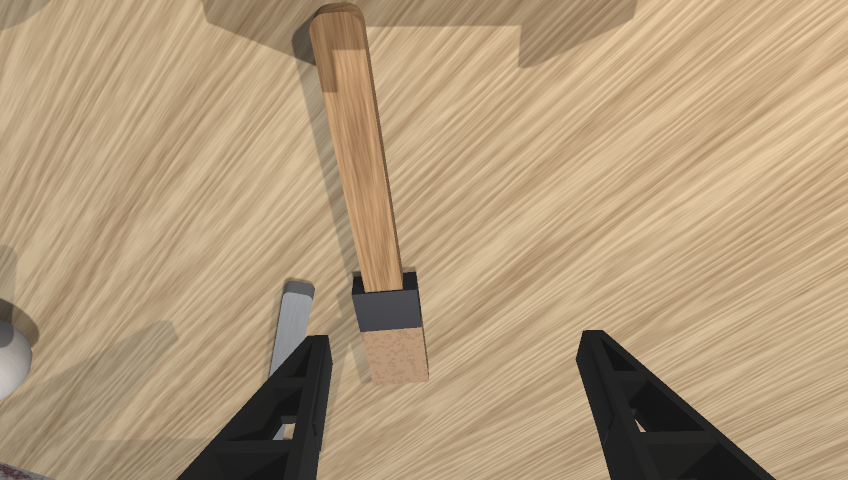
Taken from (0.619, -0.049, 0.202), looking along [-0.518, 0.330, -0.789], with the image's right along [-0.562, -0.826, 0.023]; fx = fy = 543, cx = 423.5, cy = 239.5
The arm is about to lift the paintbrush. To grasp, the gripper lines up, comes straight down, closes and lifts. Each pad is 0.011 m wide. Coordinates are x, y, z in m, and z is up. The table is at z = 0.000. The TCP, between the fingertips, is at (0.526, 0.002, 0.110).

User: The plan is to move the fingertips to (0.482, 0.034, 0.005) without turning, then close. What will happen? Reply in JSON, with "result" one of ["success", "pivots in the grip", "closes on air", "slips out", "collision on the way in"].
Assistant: {"result": "collision on the way in"}

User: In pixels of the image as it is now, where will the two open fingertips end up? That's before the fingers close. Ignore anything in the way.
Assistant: (364, 252) and (499, 250)

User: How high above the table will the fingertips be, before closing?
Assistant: 0.005 m
